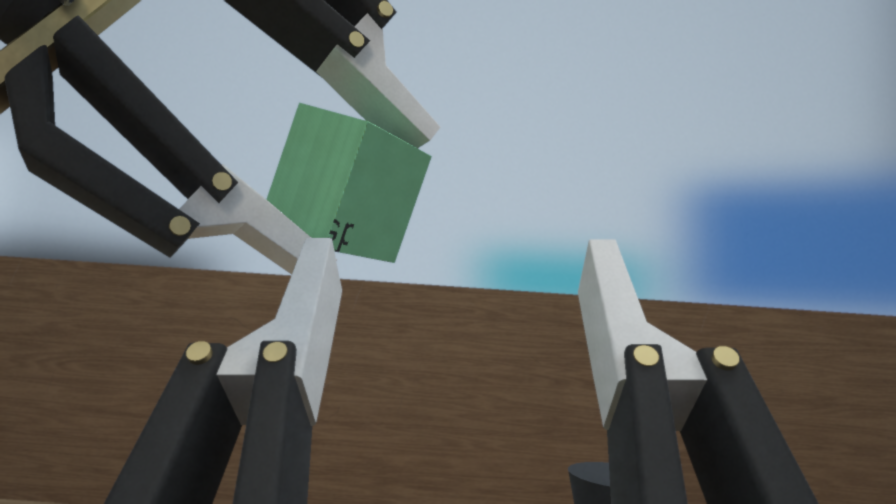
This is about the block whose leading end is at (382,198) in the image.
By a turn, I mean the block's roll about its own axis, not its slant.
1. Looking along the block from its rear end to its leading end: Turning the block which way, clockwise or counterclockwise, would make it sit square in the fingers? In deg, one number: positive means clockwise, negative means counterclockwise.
-30
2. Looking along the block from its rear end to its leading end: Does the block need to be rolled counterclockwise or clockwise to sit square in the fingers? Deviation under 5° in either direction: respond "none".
counterclockwise
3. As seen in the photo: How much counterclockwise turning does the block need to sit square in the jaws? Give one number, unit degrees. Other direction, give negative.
-30
